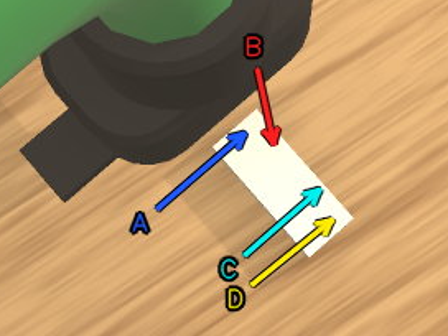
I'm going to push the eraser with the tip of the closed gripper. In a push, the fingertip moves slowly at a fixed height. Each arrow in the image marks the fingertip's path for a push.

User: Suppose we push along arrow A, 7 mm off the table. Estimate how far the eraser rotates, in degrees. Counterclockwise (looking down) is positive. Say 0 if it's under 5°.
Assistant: -31
